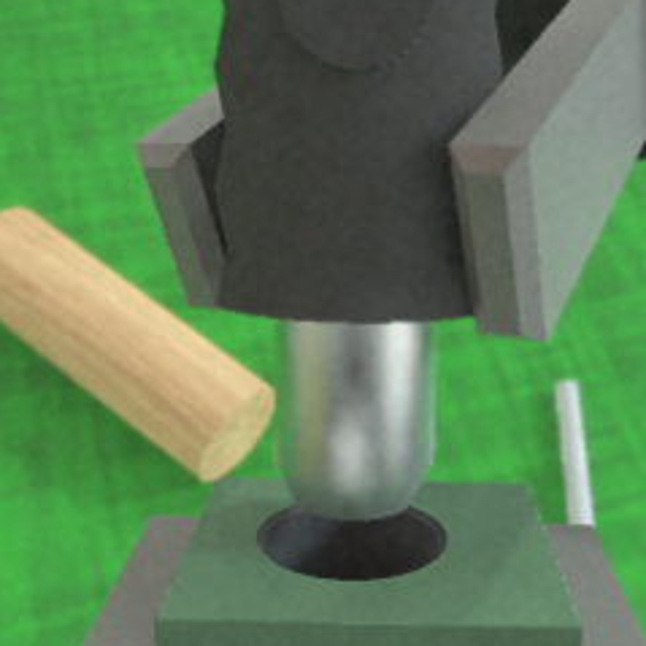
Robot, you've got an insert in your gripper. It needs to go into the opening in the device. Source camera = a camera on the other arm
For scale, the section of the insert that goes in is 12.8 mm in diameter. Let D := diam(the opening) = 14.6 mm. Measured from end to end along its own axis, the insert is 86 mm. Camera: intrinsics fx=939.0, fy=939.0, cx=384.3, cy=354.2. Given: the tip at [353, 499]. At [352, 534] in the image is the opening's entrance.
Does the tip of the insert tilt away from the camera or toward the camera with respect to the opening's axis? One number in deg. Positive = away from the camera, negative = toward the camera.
-4
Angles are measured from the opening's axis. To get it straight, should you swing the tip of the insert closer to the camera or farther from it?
farther
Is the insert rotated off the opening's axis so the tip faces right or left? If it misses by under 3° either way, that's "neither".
neither
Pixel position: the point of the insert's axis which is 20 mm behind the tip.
[356, 254]
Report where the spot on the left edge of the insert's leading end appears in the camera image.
[295, 499]
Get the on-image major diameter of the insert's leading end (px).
114
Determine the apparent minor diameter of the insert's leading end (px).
38
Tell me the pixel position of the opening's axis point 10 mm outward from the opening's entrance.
[354, 419]
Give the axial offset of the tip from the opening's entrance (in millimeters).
3
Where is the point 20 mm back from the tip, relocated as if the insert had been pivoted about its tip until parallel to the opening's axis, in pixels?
[357, 256]
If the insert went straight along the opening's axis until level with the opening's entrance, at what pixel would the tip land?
[352, 534]
